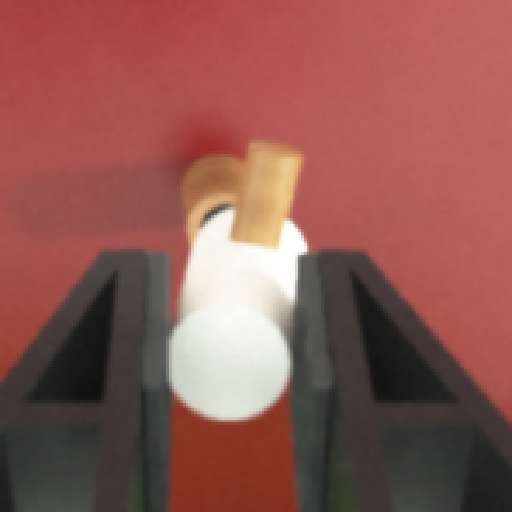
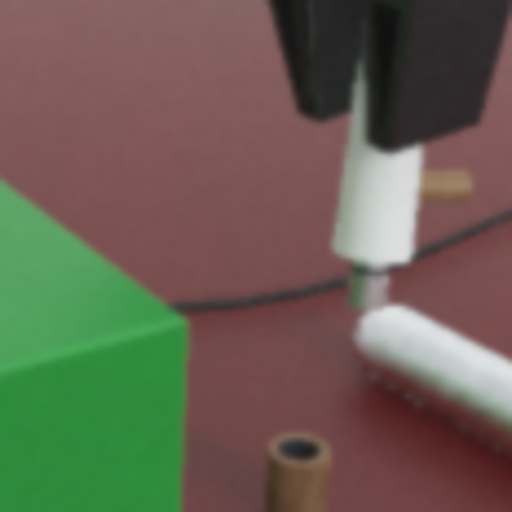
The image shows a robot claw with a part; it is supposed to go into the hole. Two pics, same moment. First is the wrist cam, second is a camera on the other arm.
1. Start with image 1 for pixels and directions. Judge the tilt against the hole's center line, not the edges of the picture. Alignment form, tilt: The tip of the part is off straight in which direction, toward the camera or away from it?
The tip is off straight by 11° away from the camera.
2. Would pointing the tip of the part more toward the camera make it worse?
No
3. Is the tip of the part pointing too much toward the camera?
No
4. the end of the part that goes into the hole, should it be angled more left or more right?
left
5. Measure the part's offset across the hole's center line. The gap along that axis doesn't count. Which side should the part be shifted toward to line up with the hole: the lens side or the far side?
the far side
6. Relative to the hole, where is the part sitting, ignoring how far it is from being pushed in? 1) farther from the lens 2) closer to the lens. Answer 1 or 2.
2
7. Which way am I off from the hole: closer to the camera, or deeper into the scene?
Closer to the camera.
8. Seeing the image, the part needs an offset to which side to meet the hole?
The left
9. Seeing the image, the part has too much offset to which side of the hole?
The right
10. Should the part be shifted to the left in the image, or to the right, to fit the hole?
It should be shifted to the left.
